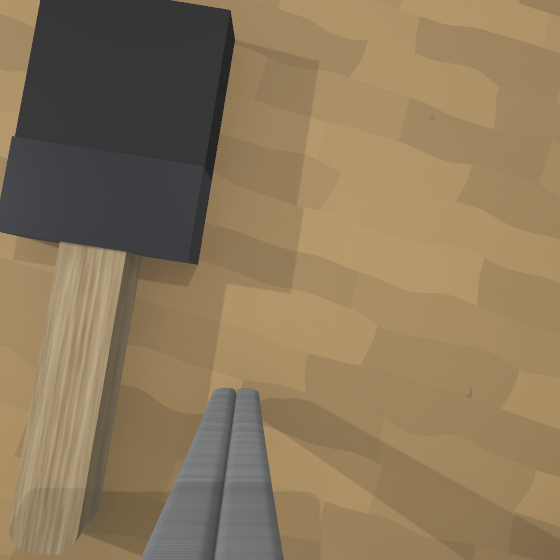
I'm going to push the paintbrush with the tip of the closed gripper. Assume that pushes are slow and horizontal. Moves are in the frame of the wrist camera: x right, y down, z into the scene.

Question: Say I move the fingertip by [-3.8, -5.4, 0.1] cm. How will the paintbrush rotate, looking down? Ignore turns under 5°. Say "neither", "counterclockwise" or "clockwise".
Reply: neither
